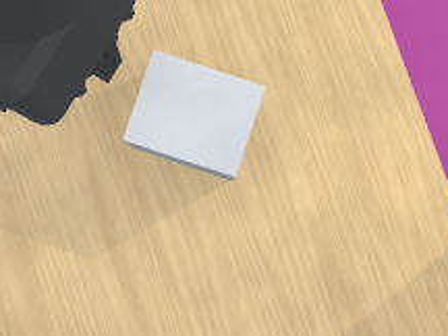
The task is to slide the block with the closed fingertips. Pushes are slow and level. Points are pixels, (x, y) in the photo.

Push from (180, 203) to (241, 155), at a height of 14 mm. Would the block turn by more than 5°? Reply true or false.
true
